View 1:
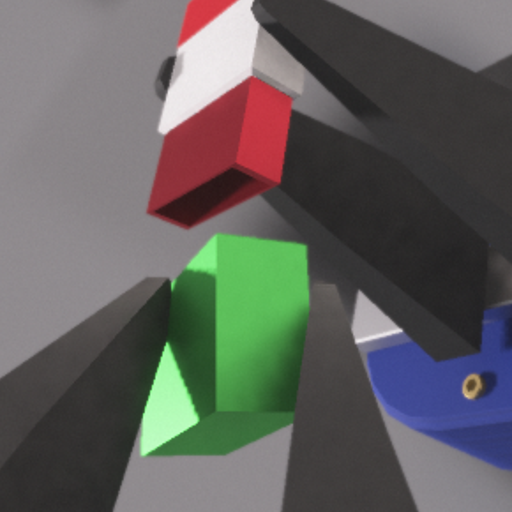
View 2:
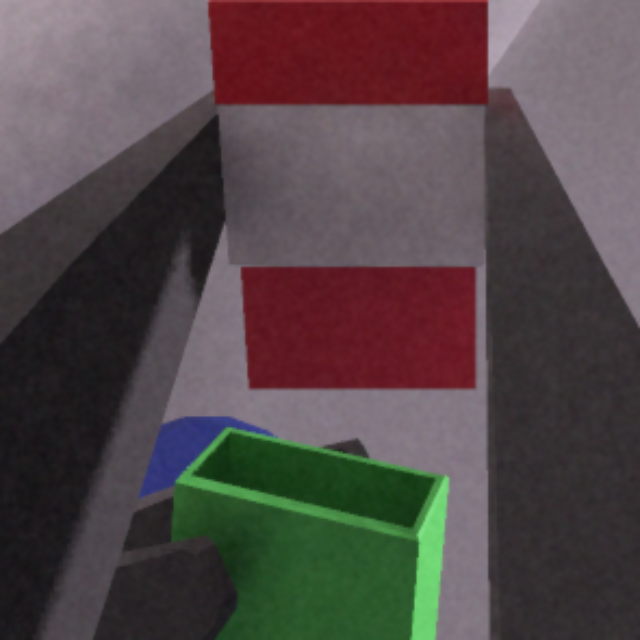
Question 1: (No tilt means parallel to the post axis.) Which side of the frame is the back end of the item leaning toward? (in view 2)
Left

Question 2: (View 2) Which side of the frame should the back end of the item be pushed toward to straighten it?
Right

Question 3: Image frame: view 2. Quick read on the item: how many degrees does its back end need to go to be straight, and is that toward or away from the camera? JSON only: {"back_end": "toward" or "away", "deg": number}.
{"back_end": "away", "deg": 8}

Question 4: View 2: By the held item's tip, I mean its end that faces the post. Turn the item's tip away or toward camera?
toward

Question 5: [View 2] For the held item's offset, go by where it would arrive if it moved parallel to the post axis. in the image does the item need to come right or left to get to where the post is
right

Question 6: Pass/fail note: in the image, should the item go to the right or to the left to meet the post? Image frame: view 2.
To the right

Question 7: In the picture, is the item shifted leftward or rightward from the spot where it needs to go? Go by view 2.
It's shifted leftward.
